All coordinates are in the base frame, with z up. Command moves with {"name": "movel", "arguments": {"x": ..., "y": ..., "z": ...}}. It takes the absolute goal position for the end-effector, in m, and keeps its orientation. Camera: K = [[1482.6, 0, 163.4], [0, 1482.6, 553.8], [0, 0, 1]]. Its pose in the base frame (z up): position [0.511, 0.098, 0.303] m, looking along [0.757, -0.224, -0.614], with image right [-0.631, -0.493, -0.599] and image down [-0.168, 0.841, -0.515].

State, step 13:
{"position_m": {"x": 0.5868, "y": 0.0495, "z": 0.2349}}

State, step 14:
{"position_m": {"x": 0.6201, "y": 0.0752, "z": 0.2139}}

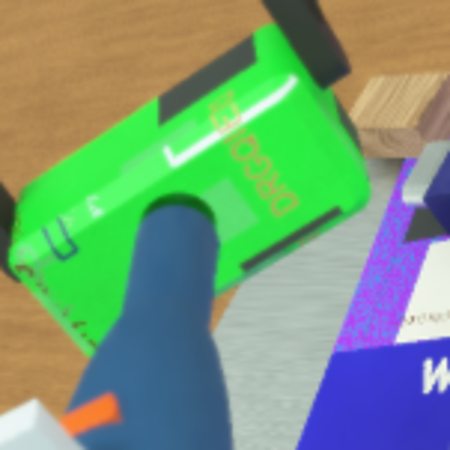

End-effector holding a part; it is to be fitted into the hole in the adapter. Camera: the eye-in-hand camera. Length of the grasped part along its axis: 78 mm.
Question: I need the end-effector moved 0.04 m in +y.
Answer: {"name": "movel", "arguments": {"x": 0.6201, "y": 0.1152, "z": 0.2139}}
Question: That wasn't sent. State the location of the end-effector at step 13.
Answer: {"x": 0.5868, "y": 0.0495, "z": 0.2349}
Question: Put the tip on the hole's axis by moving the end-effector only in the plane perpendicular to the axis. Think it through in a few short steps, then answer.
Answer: Now at {"x": 0.6201, "y": 0.0752, "z": 0.2139}
Move by {"x": 0.0028, "y": 0.0037, "z": -0.0065}
x: 0.6201 + 0.0028 = 0.6229
y: 0.0752 + 0.0037 = 0.0789
z: 0.2139 - 0.0065 = 0.2074
Answer: {"name": "movel", "arguments": {"x": 0.6229, "y": 0.0789, "z": 0.2074}}
